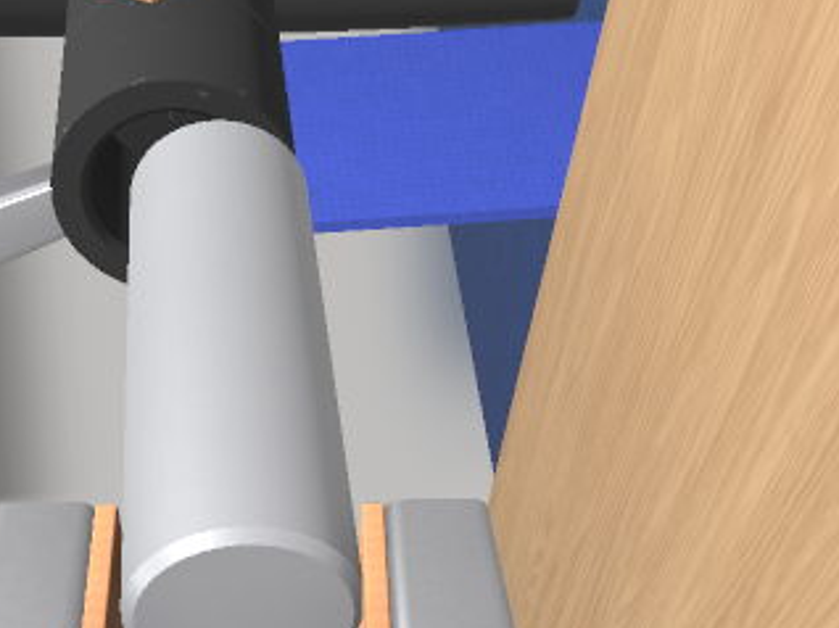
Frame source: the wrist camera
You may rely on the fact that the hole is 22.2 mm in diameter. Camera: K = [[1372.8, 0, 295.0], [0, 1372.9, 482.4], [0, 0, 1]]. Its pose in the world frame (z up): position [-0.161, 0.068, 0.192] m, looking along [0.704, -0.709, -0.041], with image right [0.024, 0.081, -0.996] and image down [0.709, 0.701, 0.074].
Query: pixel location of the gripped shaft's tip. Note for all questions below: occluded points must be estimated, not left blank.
(219, 194)
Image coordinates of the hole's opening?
(175, 193)
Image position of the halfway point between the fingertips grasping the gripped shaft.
(242, 542)
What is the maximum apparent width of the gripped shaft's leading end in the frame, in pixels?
158 px
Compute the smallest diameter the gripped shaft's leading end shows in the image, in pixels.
135 px
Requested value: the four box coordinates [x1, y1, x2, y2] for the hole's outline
[88, 115, 261, 264]
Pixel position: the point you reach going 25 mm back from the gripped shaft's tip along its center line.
(226, 320)
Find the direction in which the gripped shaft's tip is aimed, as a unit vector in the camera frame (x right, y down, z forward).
[-0.07, -0.70, 0.71]
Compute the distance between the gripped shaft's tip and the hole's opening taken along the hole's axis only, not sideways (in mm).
7 mm
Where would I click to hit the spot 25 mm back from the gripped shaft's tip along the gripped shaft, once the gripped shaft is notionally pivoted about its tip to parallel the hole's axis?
(226, 320)
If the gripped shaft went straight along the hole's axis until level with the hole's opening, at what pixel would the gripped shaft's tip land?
(217, 164)
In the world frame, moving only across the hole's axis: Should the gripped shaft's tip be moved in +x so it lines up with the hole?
yes
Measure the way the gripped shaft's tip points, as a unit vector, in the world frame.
[0.00, -1.00, -0.01]
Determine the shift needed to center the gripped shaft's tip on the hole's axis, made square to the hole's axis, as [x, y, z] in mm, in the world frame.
[3.8, 0.0, 5.5]
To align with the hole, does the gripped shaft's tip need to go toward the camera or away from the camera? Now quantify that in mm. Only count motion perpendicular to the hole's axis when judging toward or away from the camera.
away, 4 mm
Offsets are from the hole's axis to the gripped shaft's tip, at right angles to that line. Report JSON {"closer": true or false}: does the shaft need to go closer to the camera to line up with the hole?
{"closer": false}
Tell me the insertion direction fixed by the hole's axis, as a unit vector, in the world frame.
[0.00, -1.00, -0.01]
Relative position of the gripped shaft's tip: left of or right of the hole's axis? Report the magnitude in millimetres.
right, 5 mm
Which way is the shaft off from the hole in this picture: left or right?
right
